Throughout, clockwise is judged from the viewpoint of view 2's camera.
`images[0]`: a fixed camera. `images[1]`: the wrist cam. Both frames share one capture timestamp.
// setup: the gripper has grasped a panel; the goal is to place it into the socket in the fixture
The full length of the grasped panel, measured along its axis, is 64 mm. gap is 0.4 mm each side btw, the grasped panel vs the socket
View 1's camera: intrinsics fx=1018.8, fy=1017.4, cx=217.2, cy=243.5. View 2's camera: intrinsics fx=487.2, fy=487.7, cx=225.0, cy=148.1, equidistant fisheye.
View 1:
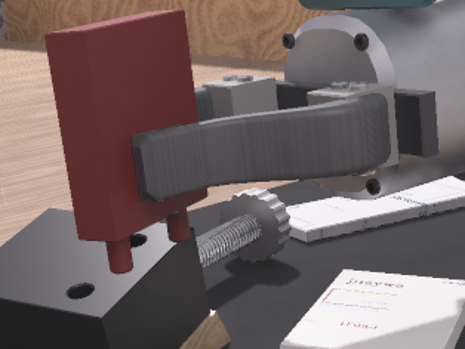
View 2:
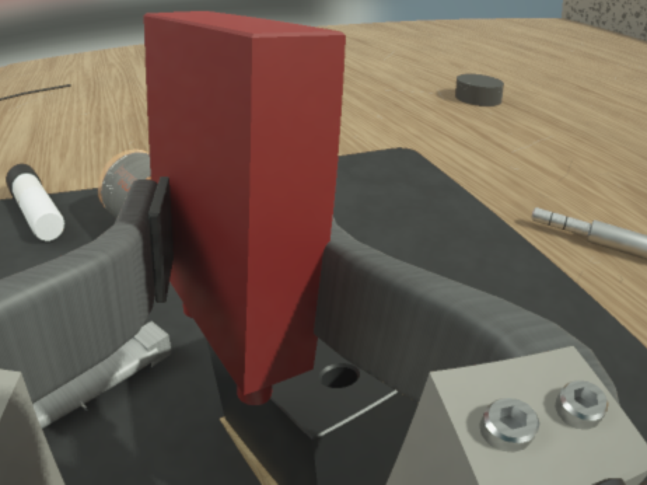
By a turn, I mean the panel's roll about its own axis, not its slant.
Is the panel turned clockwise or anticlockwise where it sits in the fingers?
Anticlockwise
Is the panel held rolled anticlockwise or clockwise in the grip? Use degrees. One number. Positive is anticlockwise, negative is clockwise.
25
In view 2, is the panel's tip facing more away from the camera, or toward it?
Away
